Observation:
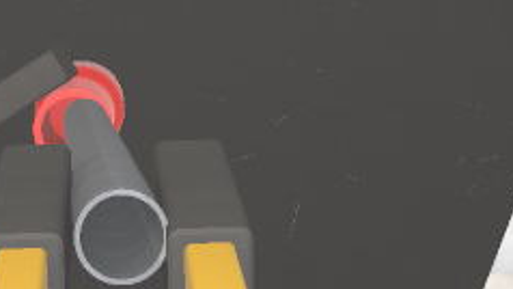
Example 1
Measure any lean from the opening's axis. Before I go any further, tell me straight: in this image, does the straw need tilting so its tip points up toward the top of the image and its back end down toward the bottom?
Yes
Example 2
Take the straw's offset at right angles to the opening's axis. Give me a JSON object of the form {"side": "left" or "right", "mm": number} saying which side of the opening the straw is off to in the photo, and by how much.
{"side": "right", "mm": 2.8}
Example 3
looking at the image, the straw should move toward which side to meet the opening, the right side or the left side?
the left side
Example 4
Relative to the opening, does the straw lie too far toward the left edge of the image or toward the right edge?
It lies too far toward the right edge.
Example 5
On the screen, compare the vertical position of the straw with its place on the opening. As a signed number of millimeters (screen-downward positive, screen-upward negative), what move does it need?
+2.3 mm
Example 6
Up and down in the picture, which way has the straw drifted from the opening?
Up
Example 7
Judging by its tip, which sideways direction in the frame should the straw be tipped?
Right
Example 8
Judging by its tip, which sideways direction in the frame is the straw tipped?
Left
